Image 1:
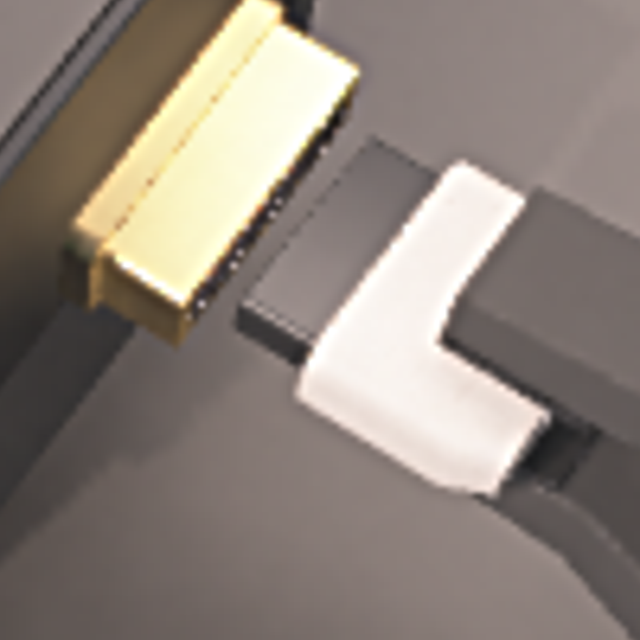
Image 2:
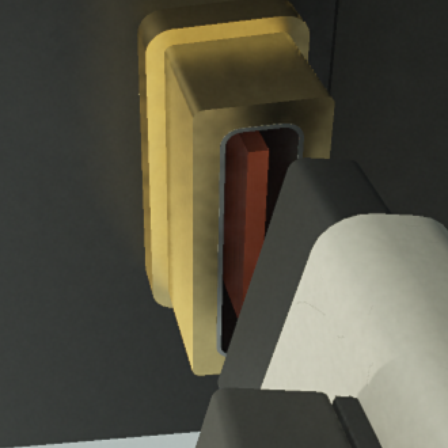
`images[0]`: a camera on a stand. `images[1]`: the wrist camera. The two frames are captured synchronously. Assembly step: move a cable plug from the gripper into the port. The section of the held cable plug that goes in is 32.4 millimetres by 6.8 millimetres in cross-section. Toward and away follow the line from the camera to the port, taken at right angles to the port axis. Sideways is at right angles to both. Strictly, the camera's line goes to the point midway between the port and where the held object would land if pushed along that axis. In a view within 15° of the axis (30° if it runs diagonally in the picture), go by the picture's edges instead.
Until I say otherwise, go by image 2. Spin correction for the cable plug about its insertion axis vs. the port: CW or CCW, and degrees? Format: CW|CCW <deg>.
CCW 12
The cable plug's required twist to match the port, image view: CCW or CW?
CCW
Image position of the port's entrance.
(256, 250)
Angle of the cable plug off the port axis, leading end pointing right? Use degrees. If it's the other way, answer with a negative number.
-1
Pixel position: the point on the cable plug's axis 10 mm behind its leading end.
(322, 366)
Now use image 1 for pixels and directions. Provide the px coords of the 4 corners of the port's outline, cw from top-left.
(343, 98), (337, 125), (191, 320), (195, 295)
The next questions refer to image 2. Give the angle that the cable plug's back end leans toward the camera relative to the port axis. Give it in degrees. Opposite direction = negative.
0
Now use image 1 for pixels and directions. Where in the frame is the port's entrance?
(267, 208)
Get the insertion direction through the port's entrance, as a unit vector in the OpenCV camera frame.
[-0.82, -0.52, 0.25]
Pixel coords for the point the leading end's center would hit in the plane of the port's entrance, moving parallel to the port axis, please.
(269, 209)
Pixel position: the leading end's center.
(302, 230)
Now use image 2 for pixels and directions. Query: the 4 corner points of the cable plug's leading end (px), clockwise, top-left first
(290, 155), (362, 158), (275, 389), (214, 386)
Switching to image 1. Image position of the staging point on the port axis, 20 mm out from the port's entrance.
(407, 294)
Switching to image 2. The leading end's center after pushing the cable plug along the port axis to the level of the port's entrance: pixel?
(266, 246)
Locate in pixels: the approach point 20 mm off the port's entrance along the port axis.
(332, 423)
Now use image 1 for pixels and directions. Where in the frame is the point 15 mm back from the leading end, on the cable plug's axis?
(408, 294)
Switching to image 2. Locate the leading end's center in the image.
(282, 282)
